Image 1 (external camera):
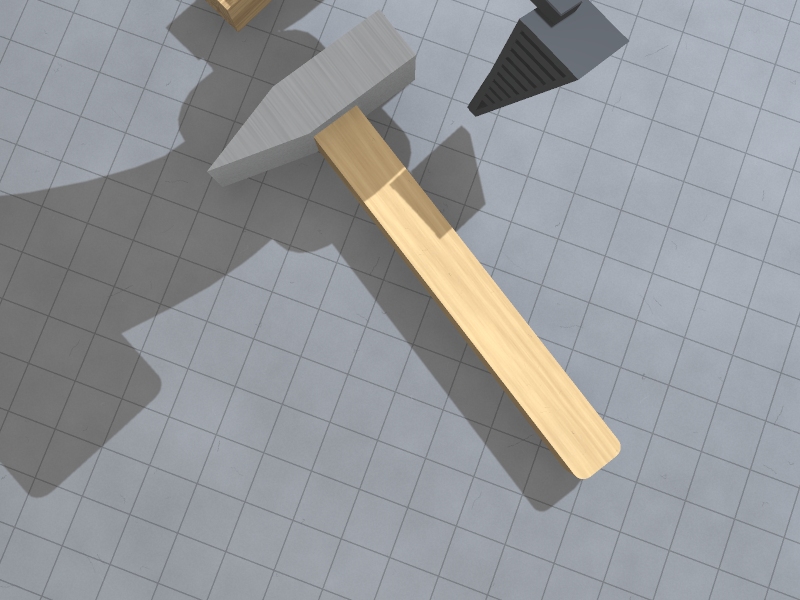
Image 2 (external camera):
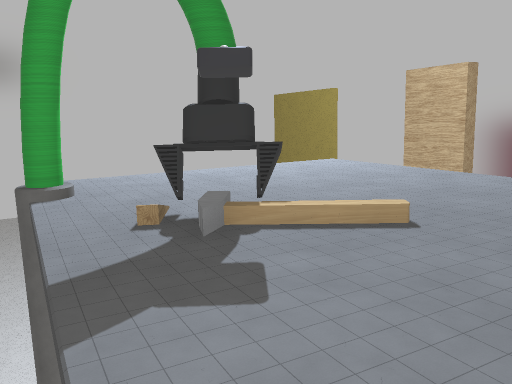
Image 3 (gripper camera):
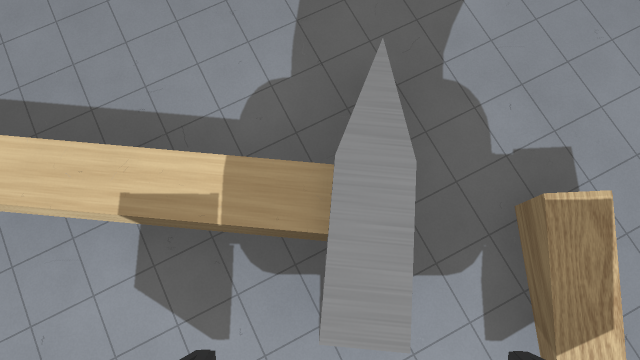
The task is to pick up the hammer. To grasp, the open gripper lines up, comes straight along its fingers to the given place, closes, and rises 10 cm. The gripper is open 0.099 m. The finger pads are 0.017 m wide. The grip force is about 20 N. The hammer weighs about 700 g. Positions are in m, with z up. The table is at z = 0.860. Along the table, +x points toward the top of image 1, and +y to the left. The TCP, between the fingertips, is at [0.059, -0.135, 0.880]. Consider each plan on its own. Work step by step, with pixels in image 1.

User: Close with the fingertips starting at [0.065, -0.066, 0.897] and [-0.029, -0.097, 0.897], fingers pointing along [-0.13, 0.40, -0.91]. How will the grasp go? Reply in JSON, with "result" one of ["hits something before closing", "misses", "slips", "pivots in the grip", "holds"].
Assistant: Open fingertips: [269, 2] and [332, 192]
Their height above the table: 0.037 m
Way in: clear.
Between the pads: nothing. They close 0.004 m short of it.
Answer: {"result": "misses"}

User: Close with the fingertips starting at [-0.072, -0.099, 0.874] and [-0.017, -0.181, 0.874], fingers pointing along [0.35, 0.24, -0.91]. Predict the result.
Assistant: Open fingertips: [338, 289] and [501, 180]
Their height above the table: 0.014 m
Way in: clear.
The fingers overlap it by 0.013 m from their tips.
Width at the pads: 0.027 m
Once gripped, the pads press on it head-on.
Weight: about 700 g
Center of mass: [340, 119]
That's more twist than the pads can resist.
Answer: It swings in the fingers, since they grip too far from its center of mass.
